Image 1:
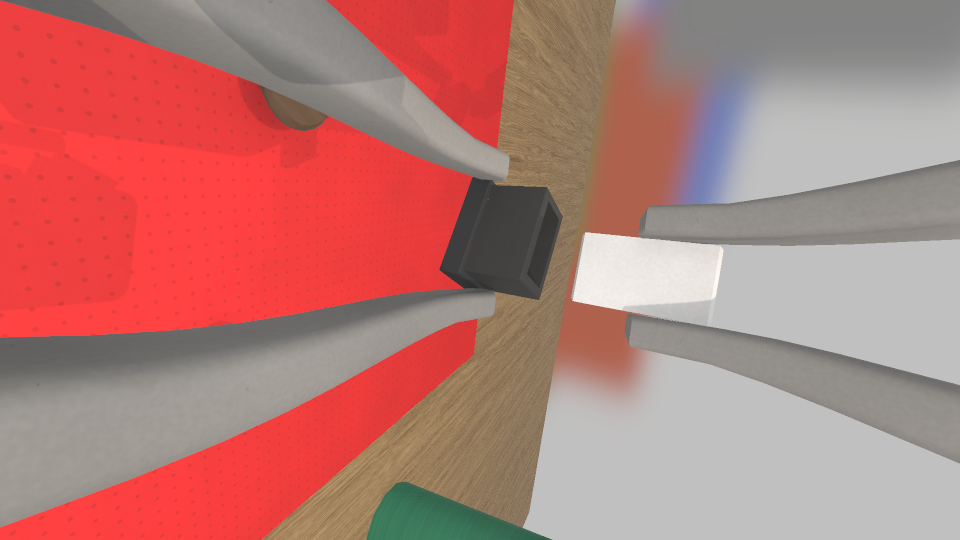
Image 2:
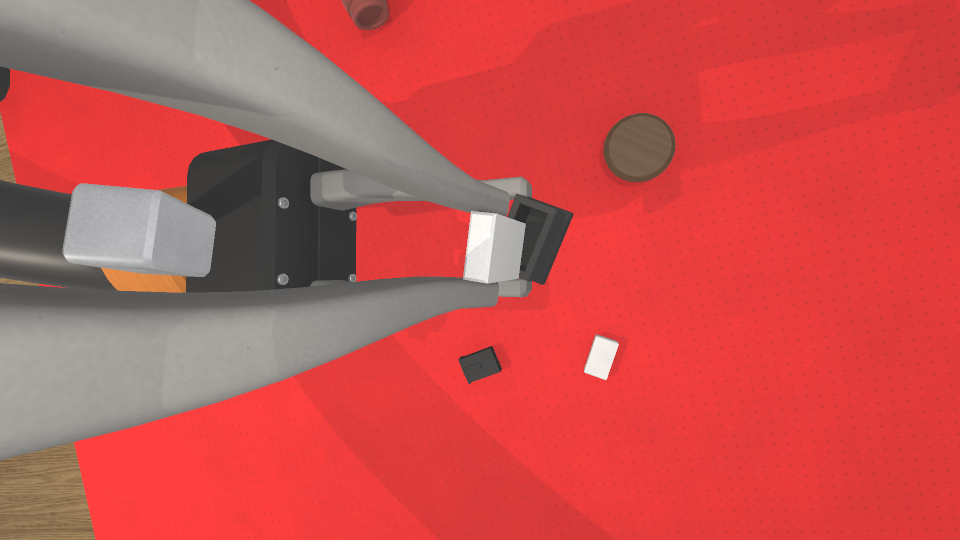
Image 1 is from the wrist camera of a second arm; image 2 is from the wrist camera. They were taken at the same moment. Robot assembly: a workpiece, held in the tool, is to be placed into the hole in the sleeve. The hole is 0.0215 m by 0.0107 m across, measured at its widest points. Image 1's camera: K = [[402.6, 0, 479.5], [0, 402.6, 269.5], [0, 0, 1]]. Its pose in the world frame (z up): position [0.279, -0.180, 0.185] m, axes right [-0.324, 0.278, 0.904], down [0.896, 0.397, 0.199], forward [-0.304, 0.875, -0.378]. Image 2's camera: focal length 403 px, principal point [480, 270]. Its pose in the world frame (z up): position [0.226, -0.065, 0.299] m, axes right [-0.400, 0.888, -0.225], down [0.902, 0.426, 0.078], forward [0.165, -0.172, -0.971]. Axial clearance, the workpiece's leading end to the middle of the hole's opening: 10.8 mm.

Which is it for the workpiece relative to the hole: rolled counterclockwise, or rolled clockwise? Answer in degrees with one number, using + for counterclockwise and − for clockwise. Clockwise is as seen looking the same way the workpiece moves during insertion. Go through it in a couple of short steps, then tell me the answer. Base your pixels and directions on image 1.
Across its tip, its midline runs from [574, 298] to [585, 237]
Matched to the hole, that would run from [571, 296] to [587, 240]
So it's rolled about 15° counterclockwise
Answer: +15

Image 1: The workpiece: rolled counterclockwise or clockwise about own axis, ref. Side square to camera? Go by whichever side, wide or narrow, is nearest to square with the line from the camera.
Clockwise

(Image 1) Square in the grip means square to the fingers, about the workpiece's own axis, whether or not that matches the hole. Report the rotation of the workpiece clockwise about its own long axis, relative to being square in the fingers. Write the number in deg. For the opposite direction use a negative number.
+1

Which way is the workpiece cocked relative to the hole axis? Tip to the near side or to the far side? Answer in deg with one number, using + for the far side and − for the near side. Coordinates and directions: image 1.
0

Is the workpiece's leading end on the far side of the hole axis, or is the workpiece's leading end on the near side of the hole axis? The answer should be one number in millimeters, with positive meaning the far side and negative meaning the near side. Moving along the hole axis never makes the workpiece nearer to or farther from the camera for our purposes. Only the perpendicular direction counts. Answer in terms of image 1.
-0.4
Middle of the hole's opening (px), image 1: [544, 245]
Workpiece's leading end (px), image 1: [579, 267]
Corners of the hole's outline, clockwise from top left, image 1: [548, 200], [559, 219], [539, 288], [526, 274]
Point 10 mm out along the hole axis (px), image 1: [579, 249]
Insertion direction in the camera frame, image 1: [-0.85, -0.14, 0.50]
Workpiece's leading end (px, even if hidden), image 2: [512, 250]
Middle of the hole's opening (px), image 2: [522, 237]
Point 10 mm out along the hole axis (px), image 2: [514, 235]
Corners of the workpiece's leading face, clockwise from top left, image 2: [507, 224], [523, 226], [517, 275], [501, 273]
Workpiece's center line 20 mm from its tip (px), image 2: [492, 248]
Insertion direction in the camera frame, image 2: [0.35, -0.01, 0.94]
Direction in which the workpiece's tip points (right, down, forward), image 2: [0.35, -0.02, 0.94]
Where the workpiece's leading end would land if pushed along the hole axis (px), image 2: [521, 251]
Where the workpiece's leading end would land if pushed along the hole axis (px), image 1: [541, 262]
